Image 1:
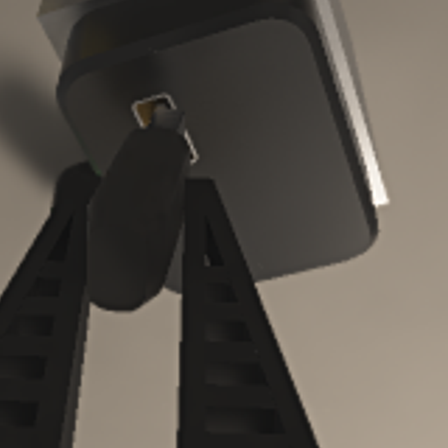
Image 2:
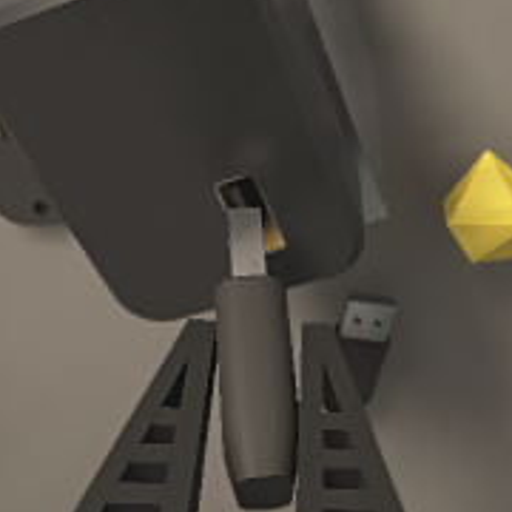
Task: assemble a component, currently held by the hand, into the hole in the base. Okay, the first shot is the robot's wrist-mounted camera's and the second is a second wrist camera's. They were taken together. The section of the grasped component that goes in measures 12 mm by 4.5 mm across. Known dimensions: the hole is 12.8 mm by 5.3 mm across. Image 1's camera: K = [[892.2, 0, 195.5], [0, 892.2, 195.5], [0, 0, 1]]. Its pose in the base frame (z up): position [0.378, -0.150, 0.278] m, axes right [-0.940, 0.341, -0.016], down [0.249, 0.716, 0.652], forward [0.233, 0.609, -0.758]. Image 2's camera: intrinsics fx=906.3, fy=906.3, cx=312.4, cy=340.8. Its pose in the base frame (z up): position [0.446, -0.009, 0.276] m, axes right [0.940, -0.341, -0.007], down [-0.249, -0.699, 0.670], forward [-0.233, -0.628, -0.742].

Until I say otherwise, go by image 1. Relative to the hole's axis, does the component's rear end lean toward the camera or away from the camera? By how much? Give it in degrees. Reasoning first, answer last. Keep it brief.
If it were straight, the component would be seen about 38° from end-on
It's seen about 22° from end-on
Its rear end leans 38 - 22 = 16° toward the camera, so its tip points away from the camera
Answer: toward, 16°
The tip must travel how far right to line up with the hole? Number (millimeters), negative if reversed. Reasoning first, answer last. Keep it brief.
Tip at x=168, y=146, hole at x=165, y=132
Gap along the axis ≈ 3.9 mm
Pushed straight in, it lands at x=169, y=131
Its miss has a component of 4.1 px right
Scale that way ≈ 6.52 px/mm
Offset = 4.1 / 6.52 = 0.6 mm
Answer: -0.6
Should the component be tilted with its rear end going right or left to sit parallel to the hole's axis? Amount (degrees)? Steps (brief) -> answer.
Tip at x=168, y=146
30 mm back along its center line: x=131, y=234
If it were straight, that would be at x=159, y=293
The difference has a component of 31.3 px left
At about 8.21 px/mm, that's 31.3 / 8.21 = 3.8 mm
Its rear end leans asin(3.8 / 30) = 7° that way, so its tip points right
Answer: right, 7°
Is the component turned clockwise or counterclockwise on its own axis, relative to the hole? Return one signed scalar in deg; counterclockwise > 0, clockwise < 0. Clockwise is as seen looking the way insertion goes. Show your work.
Across its tip, its midline runs from x=154, y=145 to x=183, y=147
Matched to the hole, that would run from x=154, y=150 to x=182, y=142
So it's rolled about 22° clockwise
Answer: -22
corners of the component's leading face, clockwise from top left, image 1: x=155, y=107, x=185, y=109, x=181, y=184, x=152, y=181
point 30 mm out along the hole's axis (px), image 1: x=155, y=273
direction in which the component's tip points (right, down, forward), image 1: [0.12, -0.40, 0.91]
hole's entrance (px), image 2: x=251, y=216
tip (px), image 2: x=245, y=234
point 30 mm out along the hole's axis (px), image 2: x=236, y=359
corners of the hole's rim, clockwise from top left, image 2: x=216, y=185, x=251, y=174, x=284, y=245, x=251, y=255
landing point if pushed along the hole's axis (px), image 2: x=246, y=218
